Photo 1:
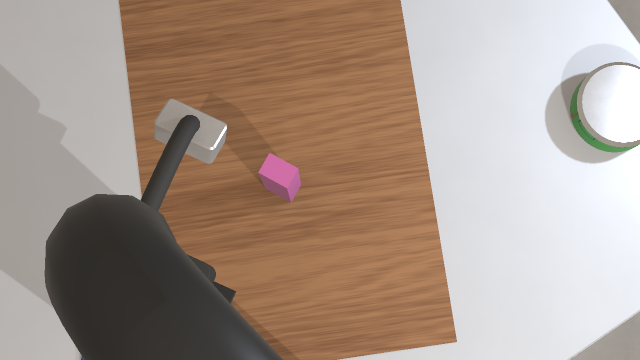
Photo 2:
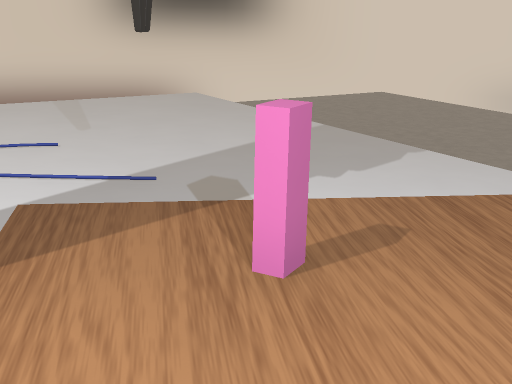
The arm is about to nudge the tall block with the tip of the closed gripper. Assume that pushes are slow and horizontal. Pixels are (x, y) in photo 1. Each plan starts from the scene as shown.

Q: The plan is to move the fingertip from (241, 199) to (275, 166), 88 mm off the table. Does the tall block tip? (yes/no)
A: yes

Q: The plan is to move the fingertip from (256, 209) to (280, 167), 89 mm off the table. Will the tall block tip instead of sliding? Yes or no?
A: Yes
